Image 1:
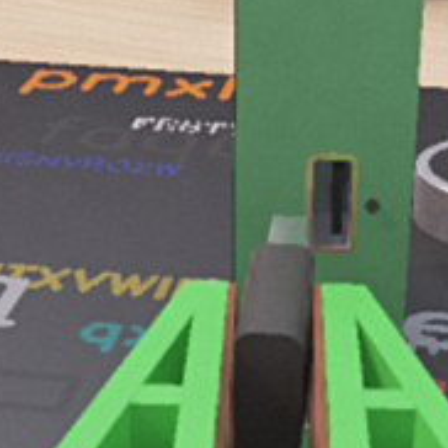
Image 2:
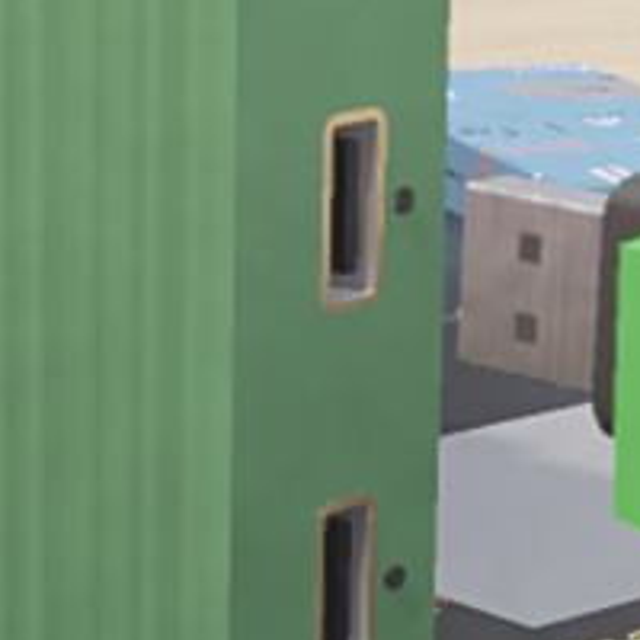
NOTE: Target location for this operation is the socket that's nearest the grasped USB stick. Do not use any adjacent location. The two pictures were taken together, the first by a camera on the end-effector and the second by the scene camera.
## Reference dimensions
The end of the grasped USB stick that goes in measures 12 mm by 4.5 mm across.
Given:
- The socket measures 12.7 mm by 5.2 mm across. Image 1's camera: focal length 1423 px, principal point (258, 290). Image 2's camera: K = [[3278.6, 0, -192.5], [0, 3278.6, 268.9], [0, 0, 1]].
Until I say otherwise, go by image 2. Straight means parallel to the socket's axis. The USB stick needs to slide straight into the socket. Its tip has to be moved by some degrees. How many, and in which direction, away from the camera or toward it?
3 degrees, toward the camera.
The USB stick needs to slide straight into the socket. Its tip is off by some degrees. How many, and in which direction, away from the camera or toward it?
3 degrees, away from the camera.
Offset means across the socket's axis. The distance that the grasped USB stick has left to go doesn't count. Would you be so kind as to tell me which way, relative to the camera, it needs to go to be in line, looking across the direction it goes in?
Away from the camera
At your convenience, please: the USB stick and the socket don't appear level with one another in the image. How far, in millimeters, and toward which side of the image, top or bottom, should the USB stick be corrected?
Toward the top, 2 mm
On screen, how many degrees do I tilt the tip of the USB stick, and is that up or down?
2°, down
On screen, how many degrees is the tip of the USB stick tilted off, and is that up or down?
2°, up
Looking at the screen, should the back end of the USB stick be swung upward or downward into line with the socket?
upward
